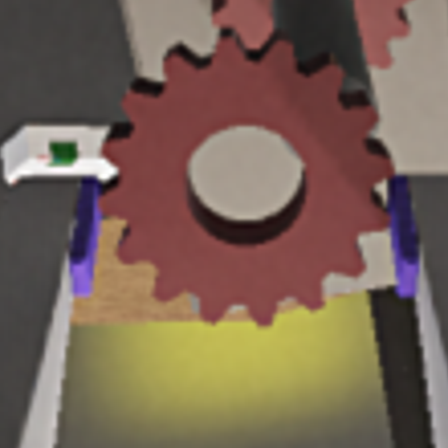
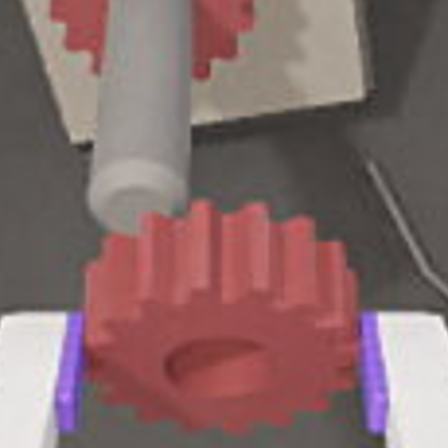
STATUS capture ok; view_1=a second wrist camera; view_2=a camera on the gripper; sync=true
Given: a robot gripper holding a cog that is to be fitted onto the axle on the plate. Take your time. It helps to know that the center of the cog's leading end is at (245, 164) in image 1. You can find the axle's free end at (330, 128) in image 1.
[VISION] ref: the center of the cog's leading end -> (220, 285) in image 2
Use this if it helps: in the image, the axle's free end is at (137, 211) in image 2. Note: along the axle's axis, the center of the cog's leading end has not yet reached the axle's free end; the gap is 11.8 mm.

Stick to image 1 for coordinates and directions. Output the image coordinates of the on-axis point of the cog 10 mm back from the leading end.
(245, 185)

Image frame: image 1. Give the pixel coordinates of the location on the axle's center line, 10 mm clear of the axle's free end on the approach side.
(335, 163)

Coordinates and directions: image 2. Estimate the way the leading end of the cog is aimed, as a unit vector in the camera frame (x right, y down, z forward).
[0.00, -0.86, 0.51]

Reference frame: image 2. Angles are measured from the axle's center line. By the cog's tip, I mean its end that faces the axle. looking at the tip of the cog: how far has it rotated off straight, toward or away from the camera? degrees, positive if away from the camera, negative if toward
-12°

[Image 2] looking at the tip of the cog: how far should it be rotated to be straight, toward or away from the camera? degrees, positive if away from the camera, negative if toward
+12°

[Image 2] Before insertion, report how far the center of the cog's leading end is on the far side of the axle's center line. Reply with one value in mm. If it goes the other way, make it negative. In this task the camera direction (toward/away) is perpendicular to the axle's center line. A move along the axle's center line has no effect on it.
0

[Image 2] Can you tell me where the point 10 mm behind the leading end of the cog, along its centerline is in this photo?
(220, 362)

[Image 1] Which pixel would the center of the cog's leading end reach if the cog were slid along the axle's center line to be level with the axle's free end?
(245, 122)

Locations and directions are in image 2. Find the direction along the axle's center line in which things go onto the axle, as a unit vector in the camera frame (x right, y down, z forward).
[0.00, -0.73, 0.68]

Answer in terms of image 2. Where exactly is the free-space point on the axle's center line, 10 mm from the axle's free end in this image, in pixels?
(133, 270)

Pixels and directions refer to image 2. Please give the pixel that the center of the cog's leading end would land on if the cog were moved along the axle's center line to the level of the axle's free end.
(220, 215)
